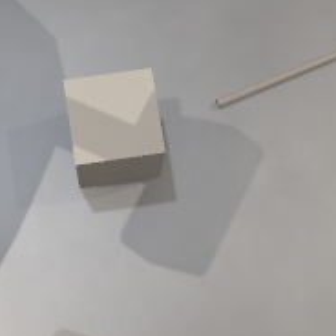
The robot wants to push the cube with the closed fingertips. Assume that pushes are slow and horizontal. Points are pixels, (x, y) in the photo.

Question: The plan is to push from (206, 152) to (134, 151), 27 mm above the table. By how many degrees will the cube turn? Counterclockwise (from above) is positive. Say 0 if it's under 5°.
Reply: -37
